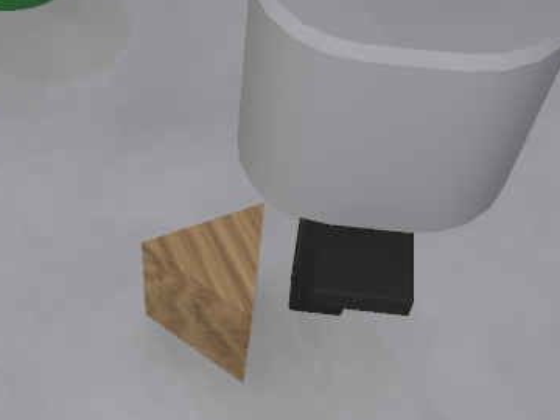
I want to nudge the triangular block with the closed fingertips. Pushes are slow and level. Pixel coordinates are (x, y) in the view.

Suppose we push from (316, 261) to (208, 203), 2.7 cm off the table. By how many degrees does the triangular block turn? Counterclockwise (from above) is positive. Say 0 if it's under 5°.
51
